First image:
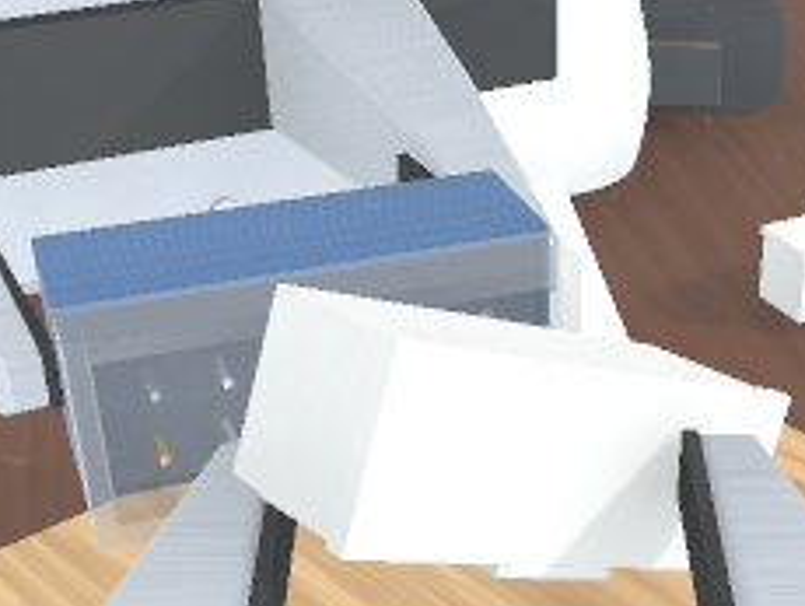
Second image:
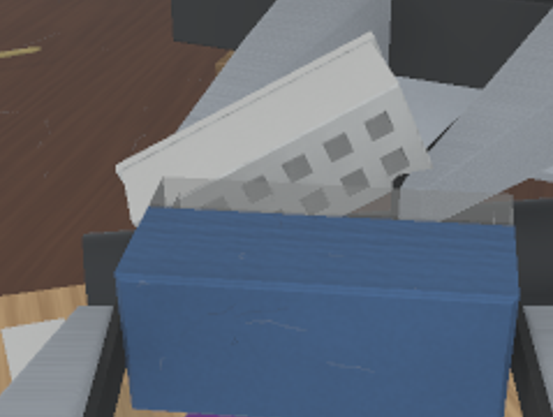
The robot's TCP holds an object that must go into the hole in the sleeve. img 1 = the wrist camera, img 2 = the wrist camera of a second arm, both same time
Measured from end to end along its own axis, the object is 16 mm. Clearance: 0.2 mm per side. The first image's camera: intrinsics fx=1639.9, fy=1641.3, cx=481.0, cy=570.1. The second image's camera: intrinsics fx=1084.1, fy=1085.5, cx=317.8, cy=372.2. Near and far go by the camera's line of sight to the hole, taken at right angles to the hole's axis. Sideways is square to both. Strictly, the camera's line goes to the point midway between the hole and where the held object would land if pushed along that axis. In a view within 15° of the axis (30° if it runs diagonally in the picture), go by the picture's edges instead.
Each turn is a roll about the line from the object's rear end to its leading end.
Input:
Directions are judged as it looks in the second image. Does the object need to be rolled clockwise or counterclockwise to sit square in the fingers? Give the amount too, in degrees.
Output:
21° clockwise

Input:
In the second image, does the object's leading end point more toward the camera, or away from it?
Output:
Toward

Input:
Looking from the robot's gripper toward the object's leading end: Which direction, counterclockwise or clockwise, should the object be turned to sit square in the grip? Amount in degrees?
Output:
21° counterclockwise
